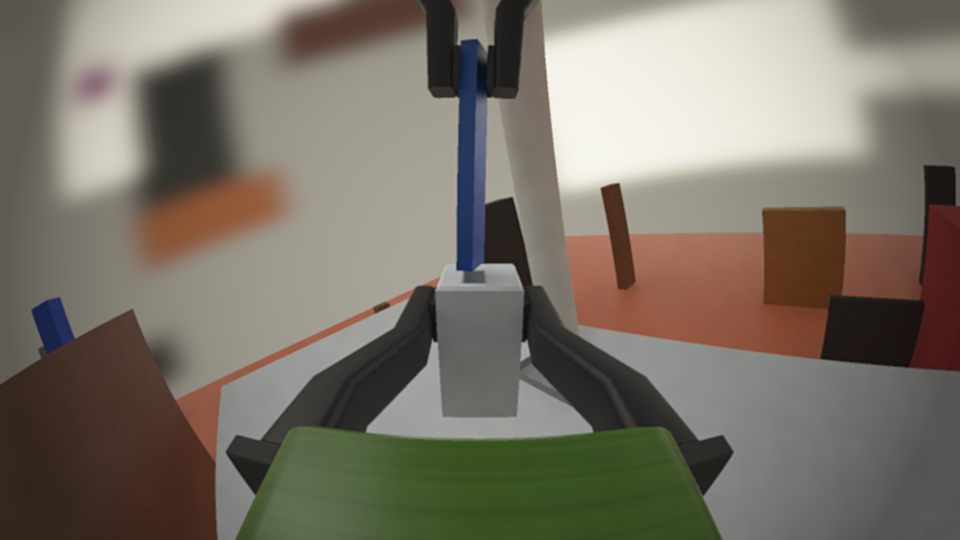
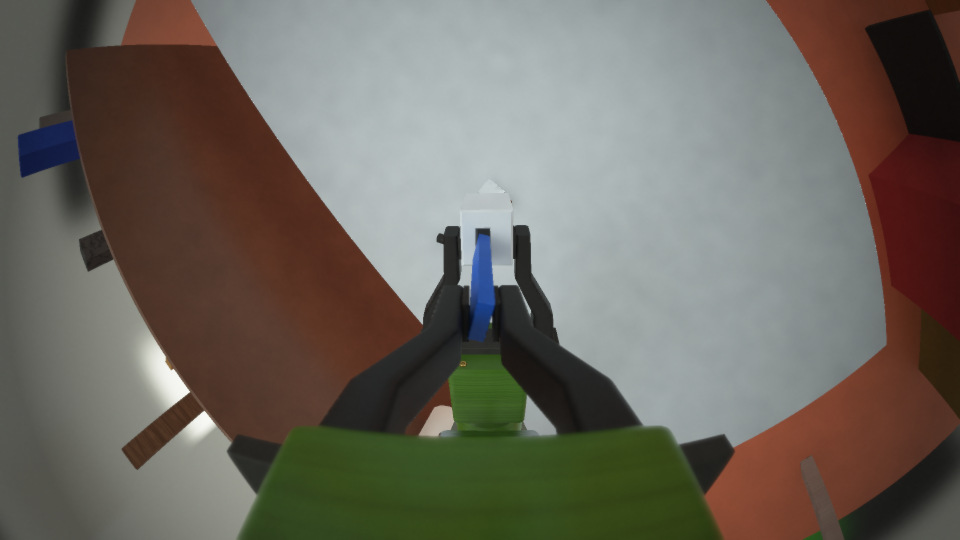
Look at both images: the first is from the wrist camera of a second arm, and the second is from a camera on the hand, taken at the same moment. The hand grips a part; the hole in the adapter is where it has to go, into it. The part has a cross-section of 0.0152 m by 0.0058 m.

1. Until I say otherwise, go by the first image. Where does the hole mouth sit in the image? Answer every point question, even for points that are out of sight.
x=474, y=275

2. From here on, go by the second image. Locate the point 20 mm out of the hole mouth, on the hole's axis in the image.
x=482, y=256

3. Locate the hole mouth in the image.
x=483, y=243

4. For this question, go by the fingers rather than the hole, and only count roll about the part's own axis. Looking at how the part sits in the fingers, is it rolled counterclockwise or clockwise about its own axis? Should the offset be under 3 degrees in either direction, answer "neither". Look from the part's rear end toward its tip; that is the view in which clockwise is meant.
clockwise

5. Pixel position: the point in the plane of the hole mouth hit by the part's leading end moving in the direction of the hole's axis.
x=481, y=245

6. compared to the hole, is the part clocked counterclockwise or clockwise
clockwise

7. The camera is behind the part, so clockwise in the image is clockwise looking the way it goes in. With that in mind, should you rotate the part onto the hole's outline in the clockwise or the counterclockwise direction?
Rotate it in the counterclockwise direction.

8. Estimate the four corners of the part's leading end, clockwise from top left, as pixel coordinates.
x=479, y=233, x=489, y=236, x=482, y=261, x=472, y=259

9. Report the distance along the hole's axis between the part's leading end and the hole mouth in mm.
4 mm

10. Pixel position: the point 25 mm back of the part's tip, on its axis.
x=481, y=264

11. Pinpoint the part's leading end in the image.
x=481, y=247

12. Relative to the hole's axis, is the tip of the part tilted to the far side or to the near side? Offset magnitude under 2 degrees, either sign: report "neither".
neither

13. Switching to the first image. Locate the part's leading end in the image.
x=470, y=266

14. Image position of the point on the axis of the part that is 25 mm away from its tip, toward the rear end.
x=471, y=196

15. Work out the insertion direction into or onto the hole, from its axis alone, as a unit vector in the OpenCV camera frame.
[0.00, 0.97, 0.26]

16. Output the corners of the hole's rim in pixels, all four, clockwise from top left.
x=464, y=269, x=484, y=269, x=485, y=282, x=462, y=282

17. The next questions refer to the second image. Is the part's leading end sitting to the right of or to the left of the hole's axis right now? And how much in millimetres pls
1 mm left

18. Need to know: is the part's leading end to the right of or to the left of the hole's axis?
left

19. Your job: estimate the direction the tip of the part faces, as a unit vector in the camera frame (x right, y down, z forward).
[0.00, -0.38, 0.93]

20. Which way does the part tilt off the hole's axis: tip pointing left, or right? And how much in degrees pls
1.2 degrees left

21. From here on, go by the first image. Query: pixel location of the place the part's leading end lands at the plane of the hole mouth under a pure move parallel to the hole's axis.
x=470, y=276
